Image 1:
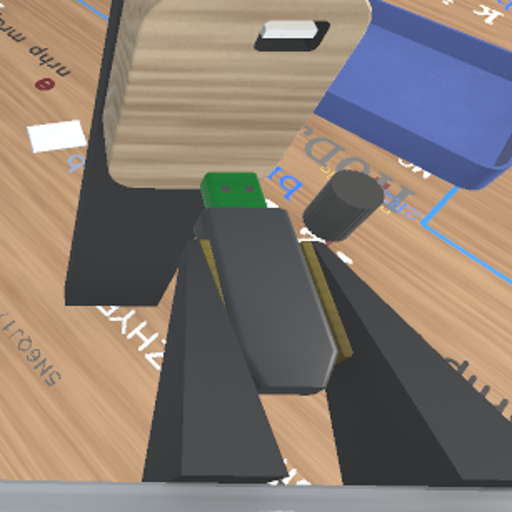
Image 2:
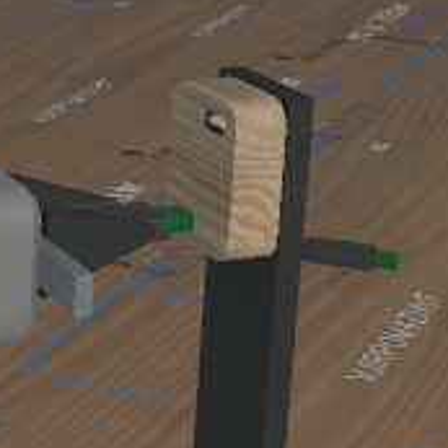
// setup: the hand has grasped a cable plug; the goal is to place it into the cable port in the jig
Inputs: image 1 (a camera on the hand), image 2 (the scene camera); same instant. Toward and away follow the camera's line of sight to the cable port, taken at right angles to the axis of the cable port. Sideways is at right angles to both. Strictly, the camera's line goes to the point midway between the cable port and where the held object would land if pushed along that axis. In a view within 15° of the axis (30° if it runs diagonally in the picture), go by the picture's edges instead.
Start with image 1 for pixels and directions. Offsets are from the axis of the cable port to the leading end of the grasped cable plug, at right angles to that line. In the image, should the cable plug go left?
No
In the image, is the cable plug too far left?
Yes
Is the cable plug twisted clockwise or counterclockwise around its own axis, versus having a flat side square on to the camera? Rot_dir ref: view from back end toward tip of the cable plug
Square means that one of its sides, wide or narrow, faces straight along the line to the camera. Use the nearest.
Clockwise
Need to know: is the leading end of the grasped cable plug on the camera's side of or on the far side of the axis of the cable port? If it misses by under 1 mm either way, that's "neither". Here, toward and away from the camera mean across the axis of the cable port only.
Far side
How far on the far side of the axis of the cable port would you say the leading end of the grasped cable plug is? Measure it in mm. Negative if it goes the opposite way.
+27.1
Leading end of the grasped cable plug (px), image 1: [227, 179]
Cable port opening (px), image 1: [291, 36]
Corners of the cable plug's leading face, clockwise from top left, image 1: [206, 171], [258, 171], [248, 188], [198, 187]
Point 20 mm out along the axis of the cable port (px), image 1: [327, 110]
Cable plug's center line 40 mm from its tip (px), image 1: [274, 342]
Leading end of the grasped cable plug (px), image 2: [185, 217]
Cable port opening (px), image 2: [214, 122]
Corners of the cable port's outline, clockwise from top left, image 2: [205, 108], [225, 118], [223, 137], [204, 127]
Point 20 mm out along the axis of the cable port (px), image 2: [161, 127]
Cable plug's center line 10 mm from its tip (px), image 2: [159, 220]
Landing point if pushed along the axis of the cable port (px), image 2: [205, 215]
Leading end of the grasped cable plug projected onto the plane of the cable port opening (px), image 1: [220, 156]
